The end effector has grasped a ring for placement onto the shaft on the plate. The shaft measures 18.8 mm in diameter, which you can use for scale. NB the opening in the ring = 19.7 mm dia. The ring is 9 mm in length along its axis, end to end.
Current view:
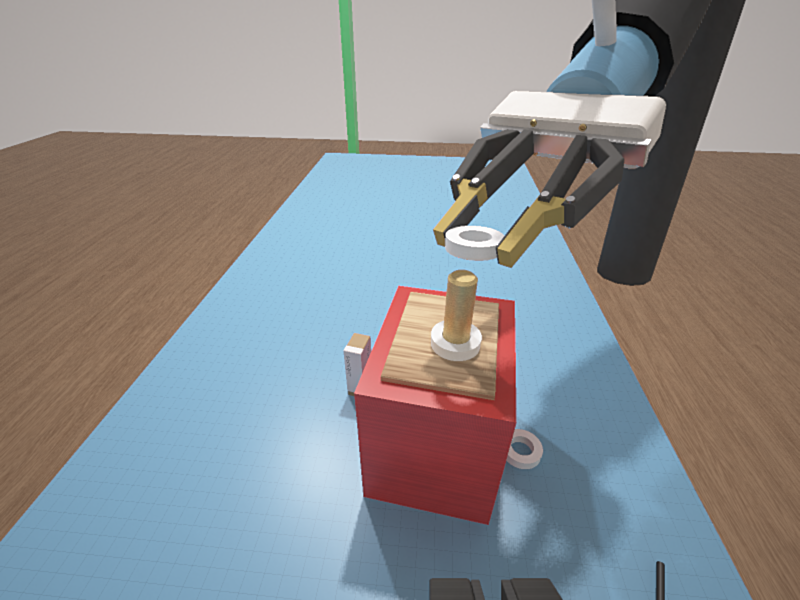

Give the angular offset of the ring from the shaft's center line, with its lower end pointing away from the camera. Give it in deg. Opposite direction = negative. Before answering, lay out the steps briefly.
Lower end at (473, 249)
10 mm back along its center line: (475, 233)
If it were straight, that would be at (475, 234)
The difference has a component of 0.8 px away from the camera
At about 0.75 px/mm, that's 0.8 / 0.75 = 1.1 mm
Its upper end leans asin(1.1 / 10) = 6° that way, so its lower end points toward the camera
=> -6
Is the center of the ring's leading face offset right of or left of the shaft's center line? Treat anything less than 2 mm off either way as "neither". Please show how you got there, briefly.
Lower end at (473, 249), shaft at (463, 275)
Gap along the axis ≈ 17.6 mm
Pushed straight on, it lands at (470, 274)
Its miss has a component of 7.4 px right
Scale that way ≈ 1.63 px/mm
Offset = 7.4 / 1.63 = 4.5 mm
=> right
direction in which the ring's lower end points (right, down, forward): [-0.01, 0.87, 0.49]
